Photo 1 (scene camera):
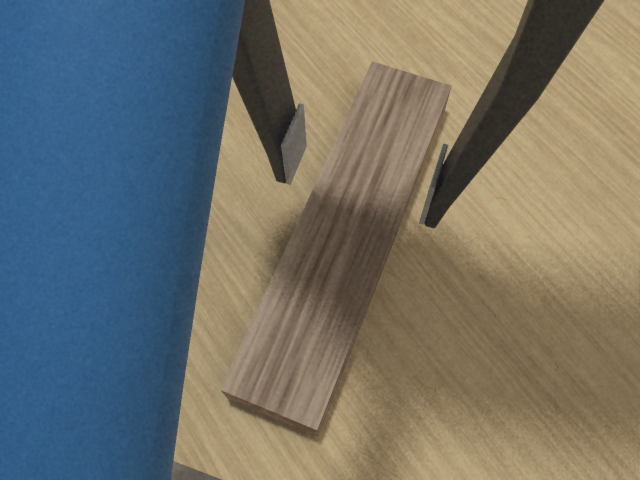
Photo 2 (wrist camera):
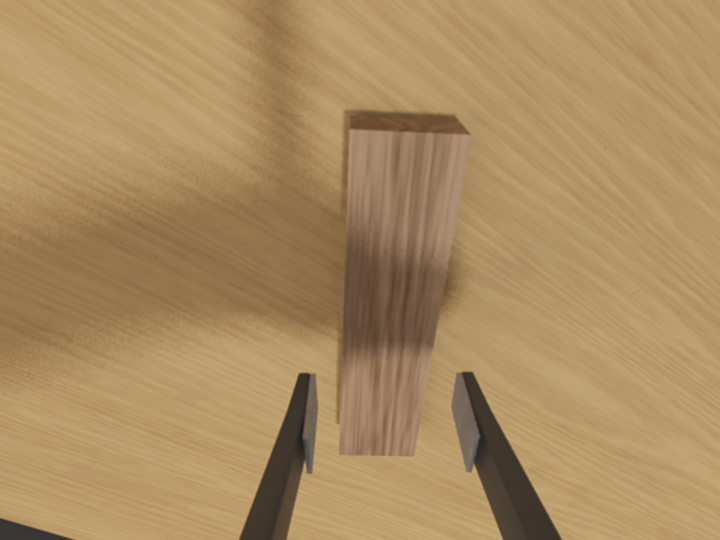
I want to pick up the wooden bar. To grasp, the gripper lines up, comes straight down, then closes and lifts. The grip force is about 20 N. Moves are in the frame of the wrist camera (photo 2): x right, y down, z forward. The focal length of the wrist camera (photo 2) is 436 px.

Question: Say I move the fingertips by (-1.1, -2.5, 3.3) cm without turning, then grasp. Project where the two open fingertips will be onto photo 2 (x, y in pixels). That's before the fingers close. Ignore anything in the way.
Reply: (299, 310) and (411, 310)

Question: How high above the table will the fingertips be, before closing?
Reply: 0.5 cm

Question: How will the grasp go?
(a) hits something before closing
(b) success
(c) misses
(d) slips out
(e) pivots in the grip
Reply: a
